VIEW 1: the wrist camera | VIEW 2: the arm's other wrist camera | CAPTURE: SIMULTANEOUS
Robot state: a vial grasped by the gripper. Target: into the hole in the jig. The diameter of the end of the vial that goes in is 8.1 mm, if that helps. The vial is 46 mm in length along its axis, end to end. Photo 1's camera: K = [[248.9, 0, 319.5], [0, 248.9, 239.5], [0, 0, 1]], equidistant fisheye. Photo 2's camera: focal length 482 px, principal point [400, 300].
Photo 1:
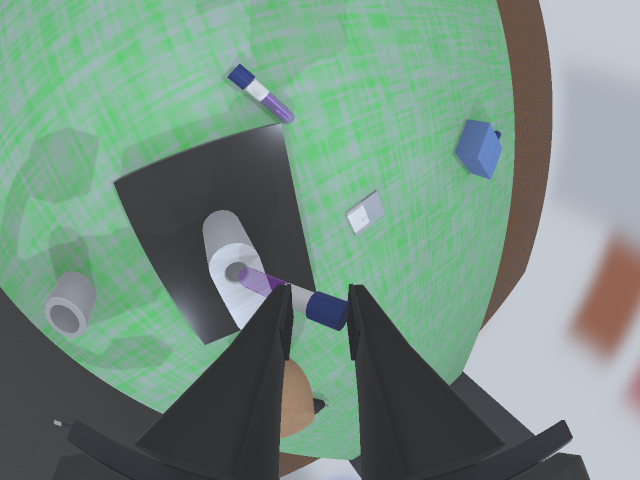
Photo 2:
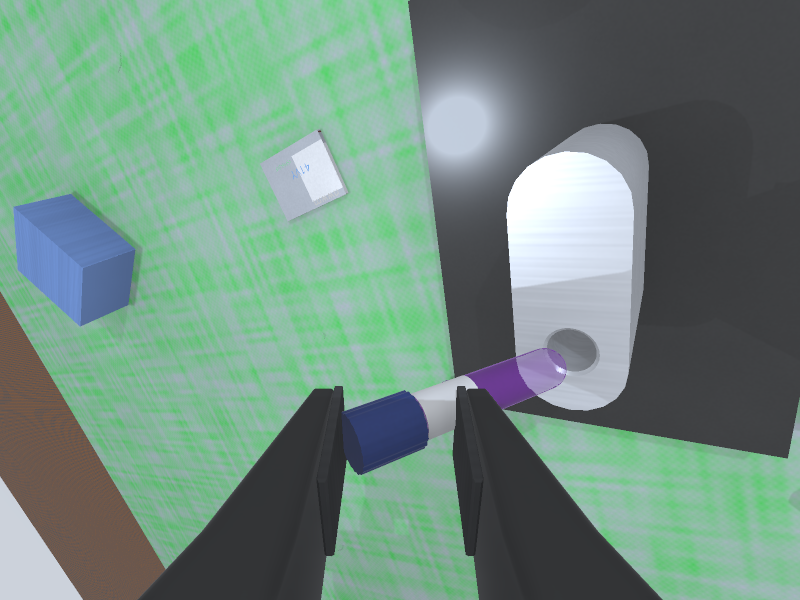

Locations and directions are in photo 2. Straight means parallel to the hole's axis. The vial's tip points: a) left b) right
b
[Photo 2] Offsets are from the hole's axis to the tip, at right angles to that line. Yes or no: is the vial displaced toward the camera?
No
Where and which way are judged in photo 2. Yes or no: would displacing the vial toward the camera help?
Yes
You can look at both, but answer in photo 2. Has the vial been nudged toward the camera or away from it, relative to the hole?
Away from it
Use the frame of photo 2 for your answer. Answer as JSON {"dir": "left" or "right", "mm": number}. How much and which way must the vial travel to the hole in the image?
{"dir": "right", "mm": 1}
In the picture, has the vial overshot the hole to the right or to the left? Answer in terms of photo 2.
It has overshot to the left.
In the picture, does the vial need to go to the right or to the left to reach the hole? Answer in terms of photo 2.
It needs to go to the right.
